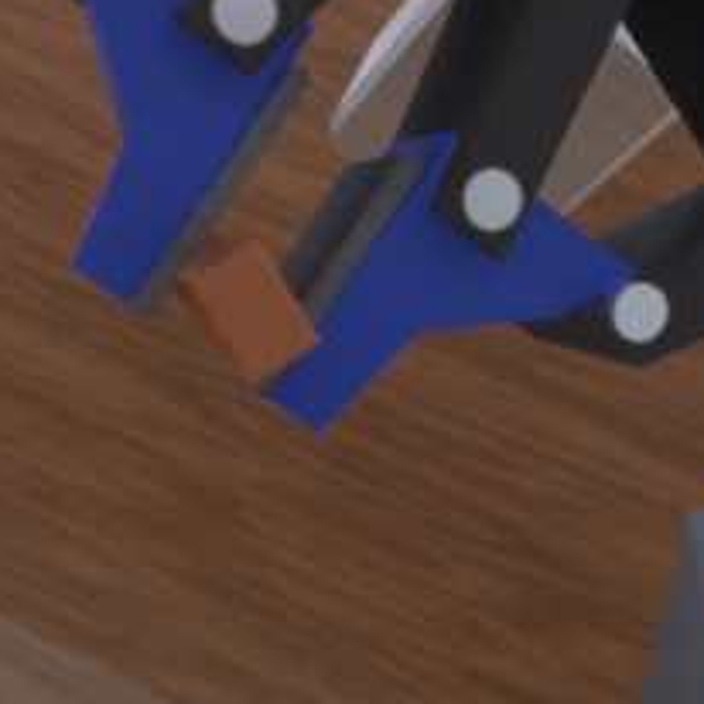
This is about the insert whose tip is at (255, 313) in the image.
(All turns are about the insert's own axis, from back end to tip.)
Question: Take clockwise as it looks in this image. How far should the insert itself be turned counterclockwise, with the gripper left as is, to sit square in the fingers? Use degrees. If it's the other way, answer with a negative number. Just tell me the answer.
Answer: +23.2
